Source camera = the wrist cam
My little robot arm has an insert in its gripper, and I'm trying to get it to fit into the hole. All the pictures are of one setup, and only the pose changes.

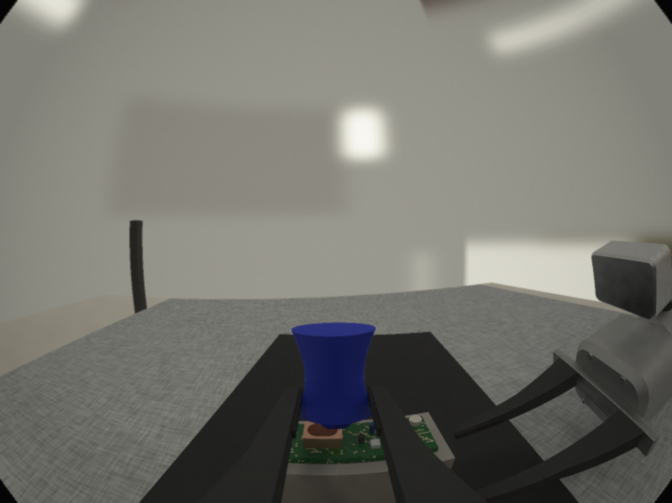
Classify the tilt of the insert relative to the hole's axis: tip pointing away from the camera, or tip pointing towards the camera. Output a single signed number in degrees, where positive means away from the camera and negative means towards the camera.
-2

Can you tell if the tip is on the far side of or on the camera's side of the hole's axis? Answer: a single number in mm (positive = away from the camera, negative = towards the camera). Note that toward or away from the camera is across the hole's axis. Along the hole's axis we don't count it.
-8

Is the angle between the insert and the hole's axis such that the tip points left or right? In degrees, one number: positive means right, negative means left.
0

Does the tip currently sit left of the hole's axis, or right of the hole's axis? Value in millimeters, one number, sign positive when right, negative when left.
7

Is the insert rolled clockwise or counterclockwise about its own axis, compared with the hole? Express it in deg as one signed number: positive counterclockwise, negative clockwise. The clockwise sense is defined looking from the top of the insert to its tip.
0
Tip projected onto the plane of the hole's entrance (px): [336, 438]

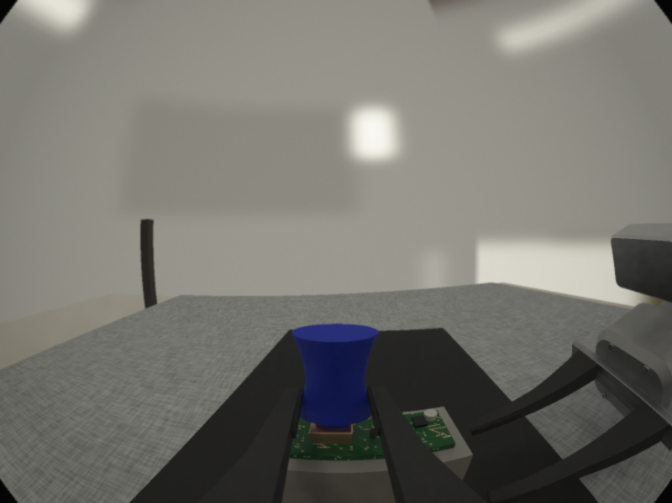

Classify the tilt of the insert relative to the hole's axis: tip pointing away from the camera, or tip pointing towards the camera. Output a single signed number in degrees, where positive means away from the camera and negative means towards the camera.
3

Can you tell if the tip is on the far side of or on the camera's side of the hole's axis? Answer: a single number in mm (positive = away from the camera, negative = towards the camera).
0

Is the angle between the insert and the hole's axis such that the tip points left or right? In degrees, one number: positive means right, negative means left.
-1

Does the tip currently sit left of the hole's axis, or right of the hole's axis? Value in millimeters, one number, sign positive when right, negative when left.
2

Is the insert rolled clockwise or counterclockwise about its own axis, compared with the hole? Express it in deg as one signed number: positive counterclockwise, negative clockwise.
3
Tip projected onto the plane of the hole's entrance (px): [335, 423]

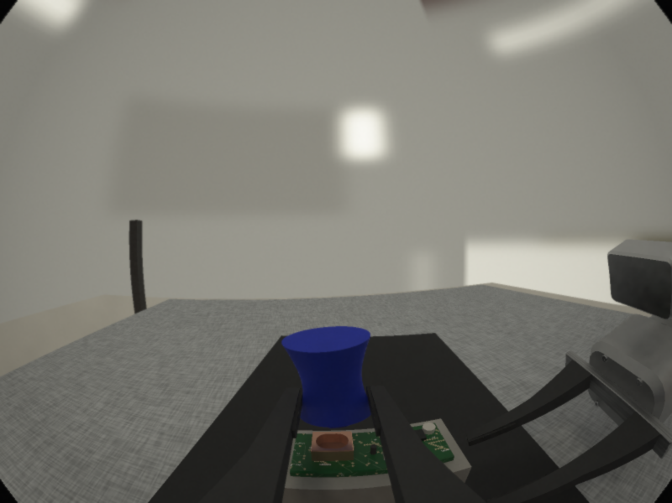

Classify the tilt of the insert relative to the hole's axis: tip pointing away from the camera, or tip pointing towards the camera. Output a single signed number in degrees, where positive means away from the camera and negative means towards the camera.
9

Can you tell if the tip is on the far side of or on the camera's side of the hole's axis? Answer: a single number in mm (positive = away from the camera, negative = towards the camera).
6

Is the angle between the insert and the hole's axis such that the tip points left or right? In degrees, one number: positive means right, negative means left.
5

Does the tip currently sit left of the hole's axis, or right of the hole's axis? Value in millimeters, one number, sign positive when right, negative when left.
3

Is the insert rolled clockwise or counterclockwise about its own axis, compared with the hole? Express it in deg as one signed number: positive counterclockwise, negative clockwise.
0
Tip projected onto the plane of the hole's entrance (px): [337, 433]

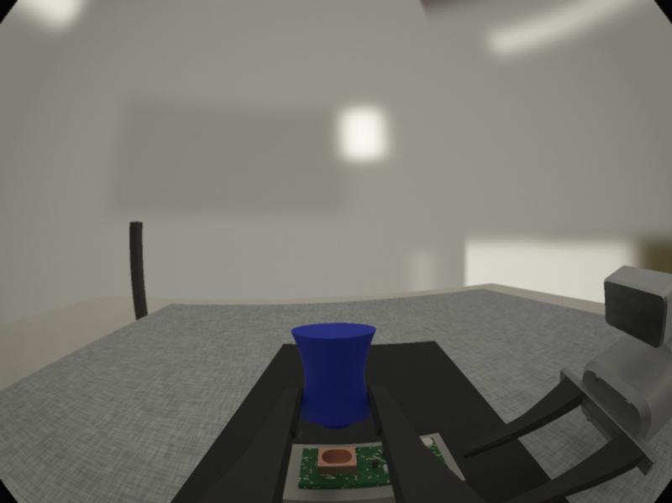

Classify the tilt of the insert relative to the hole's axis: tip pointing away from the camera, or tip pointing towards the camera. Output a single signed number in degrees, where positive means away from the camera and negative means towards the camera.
0

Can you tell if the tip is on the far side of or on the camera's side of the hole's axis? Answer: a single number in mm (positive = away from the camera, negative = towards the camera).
0

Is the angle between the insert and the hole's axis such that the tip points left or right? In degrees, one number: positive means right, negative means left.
0

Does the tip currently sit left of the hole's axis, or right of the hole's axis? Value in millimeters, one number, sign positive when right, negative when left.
0

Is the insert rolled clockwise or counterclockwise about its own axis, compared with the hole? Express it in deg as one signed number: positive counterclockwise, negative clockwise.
0
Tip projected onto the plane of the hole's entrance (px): [336, 456]

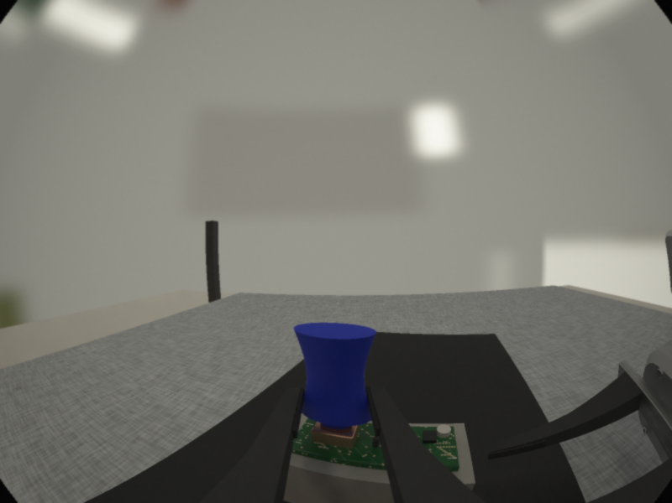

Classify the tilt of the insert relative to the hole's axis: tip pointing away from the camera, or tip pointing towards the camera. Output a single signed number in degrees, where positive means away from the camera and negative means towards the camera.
0

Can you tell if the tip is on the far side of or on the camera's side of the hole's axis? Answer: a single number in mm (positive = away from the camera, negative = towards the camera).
0

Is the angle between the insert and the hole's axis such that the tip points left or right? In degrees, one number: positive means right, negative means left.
0

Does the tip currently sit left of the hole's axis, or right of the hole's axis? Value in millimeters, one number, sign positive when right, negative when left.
0

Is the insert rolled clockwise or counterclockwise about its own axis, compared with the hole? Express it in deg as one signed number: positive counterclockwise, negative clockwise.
0
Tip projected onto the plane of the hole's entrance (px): [336, 425]

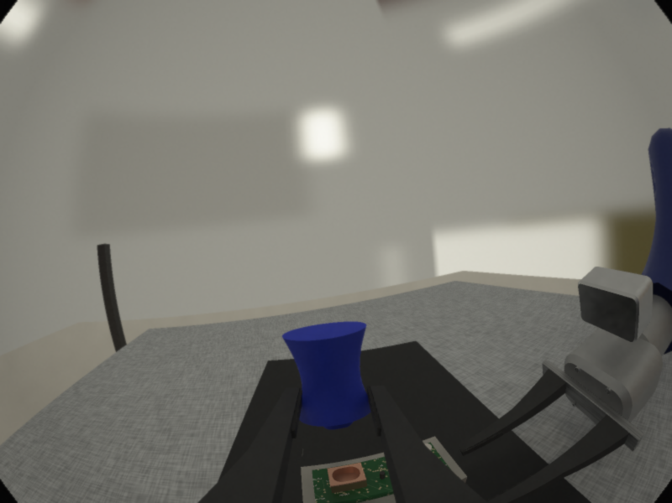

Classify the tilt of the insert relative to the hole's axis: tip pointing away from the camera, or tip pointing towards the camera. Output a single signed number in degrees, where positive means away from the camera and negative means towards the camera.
0

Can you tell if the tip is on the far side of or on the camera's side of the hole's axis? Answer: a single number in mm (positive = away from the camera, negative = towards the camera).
0

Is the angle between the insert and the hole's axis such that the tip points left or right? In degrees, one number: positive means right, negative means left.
0

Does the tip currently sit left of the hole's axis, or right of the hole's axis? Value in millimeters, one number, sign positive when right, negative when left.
0

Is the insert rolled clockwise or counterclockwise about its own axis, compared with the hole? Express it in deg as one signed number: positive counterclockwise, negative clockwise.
0
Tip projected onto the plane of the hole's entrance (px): [346, 474]

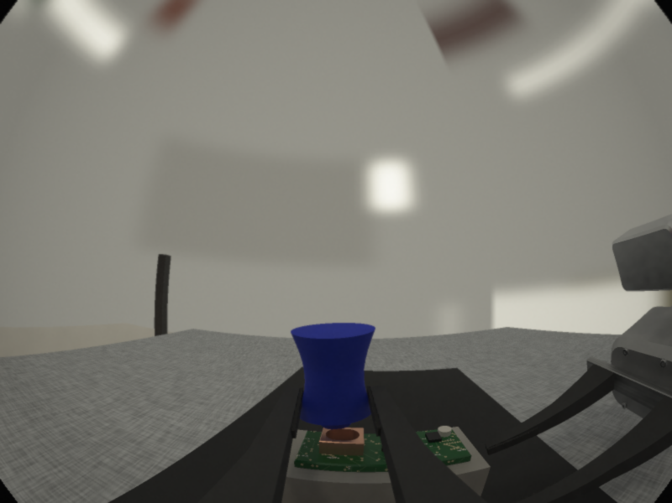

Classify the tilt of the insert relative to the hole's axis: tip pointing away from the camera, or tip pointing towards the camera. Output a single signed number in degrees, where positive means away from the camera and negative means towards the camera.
12

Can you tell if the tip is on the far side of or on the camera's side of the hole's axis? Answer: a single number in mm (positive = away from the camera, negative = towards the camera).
4

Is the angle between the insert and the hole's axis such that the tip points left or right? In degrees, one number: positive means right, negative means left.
2

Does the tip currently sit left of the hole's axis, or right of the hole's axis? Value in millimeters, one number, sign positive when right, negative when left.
-3

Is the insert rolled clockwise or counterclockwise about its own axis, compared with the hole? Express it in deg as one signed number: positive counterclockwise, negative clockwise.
11
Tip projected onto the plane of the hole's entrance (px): [335, 430]

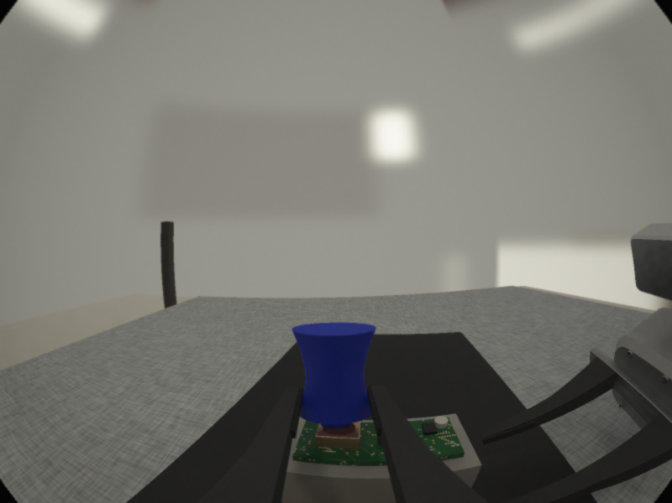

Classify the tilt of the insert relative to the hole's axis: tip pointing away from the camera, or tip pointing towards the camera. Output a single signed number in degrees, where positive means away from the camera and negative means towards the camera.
-1

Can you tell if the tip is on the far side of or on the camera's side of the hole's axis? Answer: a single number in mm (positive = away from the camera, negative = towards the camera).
1

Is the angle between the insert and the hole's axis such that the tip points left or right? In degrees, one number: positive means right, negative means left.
0

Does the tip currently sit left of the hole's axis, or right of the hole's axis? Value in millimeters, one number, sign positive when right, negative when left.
-1

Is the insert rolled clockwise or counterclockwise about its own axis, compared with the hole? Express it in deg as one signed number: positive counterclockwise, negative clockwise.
7
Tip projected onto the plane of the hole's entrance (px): [335, 426]
